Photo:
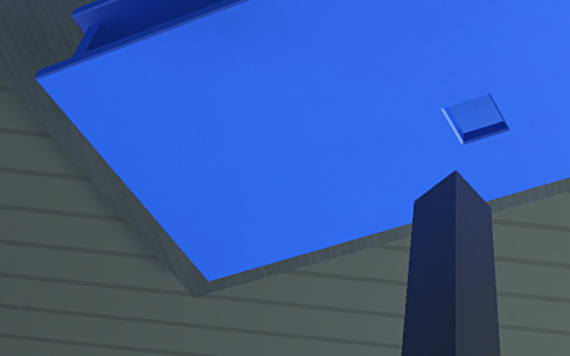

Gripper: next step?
Tilt the held square piece's rear end 17.1° to the far side, pivoting on its tip. Turn it 16.3° clockwise, as seen from its rear end. Move the held square piece 3 mm right and 8 mm to the far side. Then guide it straight in.
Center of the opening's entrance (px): (475, 119)
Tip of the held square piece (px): (452, 204)
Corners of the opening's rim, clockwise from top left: (443, 109), (488, 95), (507, 129), (463, 143)
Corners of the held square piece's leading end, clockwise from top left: (414, 201), (455, 169), (491, 207), (449, 238)
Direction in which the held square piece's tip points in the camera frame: [0.02, -0.31, 0.95]
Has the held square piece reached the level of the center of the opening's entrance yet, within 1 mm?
No
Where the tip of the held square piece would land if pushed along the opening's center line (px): (457, 84)
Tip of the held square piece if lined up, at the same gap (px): (473, 241)
